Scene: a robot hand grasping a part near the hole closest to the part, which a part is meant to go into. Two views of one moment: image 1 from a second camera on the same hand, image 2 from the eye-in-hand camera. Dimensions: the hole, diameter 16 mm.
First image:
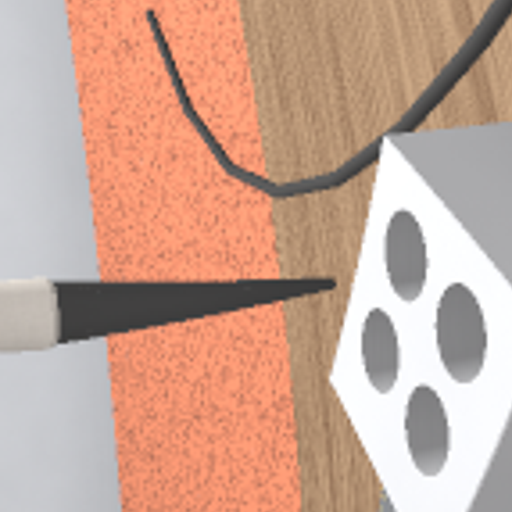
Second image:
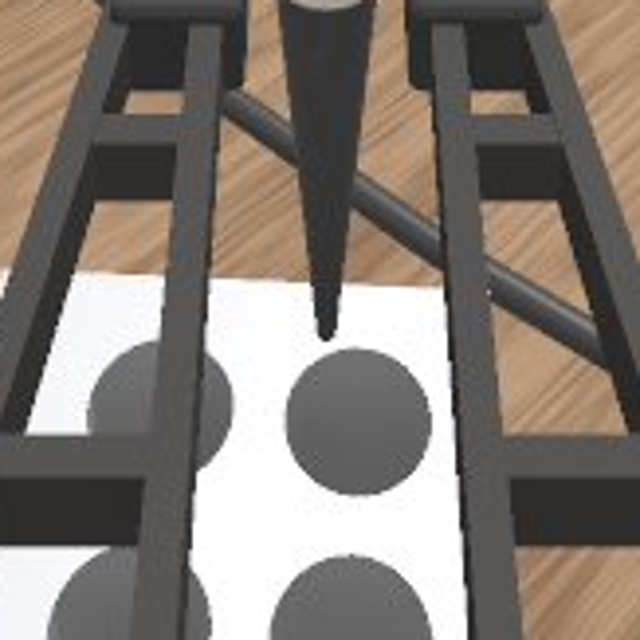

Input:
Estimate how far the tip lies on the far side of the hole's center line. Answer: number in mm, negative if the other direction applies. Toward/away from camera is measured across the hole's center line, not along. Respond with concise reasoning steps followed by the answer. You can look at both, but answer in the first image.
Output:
The first image: tip at (333, 283), hole at (405, 255)
The second image: tip at (326, 332), hole at (357, 419)
Let g be the gap along the axis, d the offset away from the first image's camera, and s the offset downward in the first image
s ≈ 2.9 mm
In the first image it looks 12.8 mm out along the axis: 0.89 g + 0.46 d = 12.8
In the second image it looks -3.4 mm across the axis (right is positive): -0.61 d - 0.79 s = -3.4
Solving: g = 13.4 mm, d = 1.8 mm
Answer: 1.8
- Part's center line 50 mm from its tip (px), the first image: (43, 313)
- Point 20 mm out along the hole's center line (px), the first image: (300, 270)
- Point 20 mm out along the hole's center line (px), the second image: (359, 284)
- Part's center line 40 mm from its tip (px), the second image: (326, 36)
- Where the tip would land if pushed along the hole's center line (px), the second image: (326, 421)
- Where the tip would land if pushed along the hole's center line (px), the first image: (402, 273)
